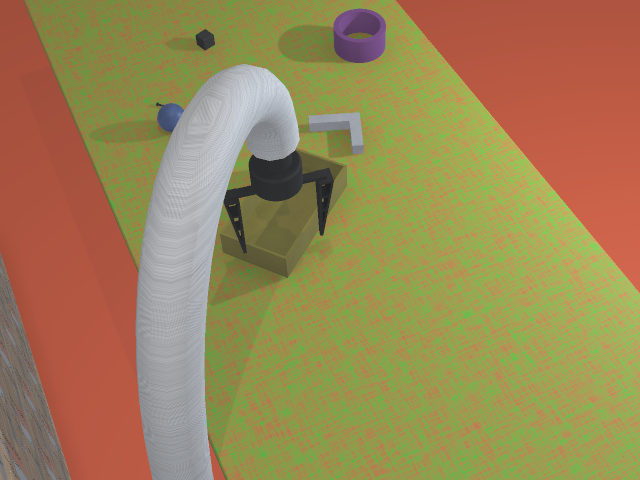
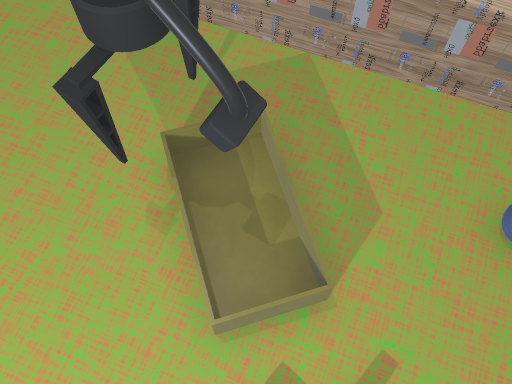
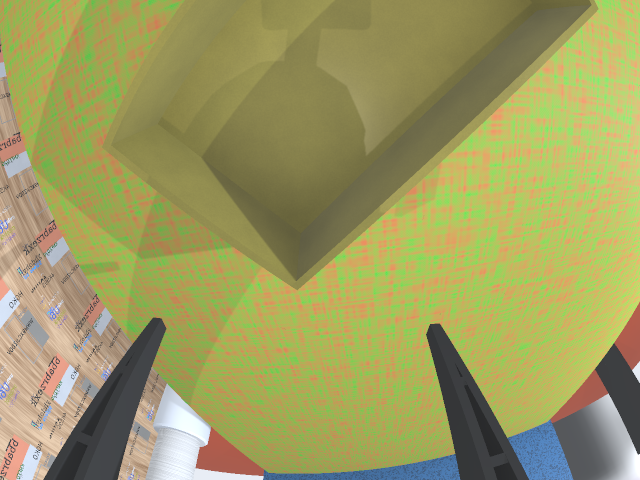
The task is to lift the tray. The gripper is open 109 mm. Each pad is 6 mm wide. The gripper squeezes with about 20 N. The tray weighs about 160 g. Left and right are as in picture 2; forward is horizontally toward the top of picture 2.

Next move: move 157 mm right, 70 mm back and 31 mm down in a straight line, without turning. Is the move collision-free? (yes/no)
yes
